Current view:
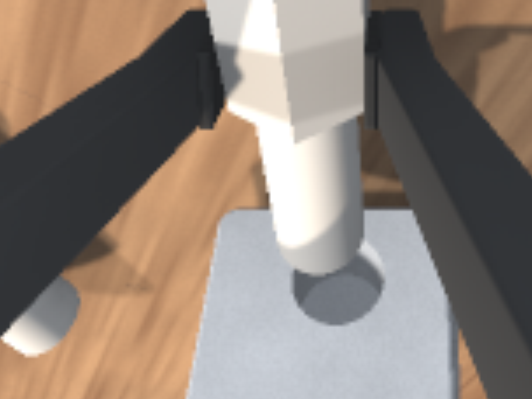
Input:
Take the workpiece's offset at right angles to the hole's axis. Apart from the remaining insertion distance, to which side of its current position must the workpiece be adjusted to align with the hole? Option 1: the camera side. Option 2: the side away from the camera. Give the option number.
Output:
1
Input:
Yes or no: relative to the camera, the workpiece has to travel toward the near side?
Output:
Yes
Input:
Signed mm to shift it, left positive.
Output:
-2.2 mm
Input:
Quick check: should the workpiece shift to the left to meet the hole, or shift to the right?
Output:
It should shift to the right.
